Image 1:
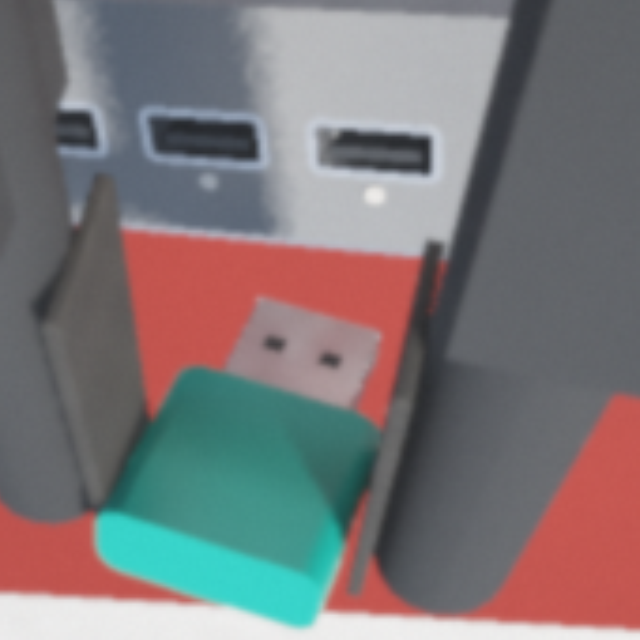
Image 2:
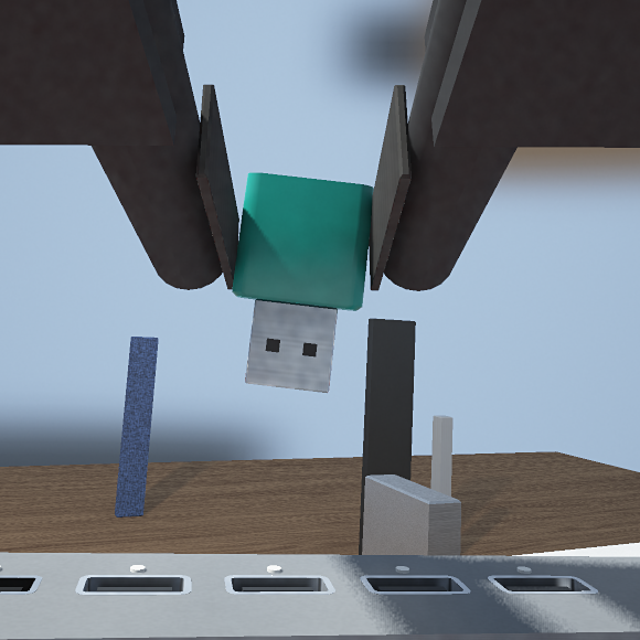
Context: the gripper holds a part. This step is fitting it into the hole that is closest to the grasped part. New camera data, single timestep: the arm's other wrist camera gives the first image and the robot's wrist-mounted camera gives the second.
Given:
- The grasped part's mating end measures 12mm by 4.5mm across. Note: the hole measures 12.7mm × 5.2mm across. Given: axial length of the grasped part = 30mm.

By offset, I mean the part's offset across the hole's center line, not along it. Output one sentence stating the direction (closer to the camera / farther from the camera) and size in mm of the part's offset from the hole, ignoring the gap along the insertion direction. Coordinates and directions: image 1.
The part is 2.8 mm farther from the camera.
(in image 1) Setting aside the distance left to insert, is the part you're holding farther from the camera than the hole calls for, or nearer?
Farther
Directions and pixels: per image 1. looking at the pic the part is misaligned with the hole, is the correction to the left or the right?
to the left
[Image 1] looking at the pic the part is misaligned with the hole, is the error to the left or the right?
to the right
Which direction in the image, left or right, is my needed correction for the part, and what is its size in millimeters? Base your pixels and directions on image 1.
Left, 1.0 mm
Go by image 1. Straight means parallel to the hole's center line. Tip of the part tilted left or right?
Right
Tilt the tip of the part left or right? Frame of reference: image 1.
Left
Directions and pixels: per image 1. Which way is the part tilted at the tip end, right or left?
Right
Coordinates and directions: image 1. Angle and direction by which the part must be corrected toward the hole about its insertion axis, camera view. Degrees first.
10° counterclockwise
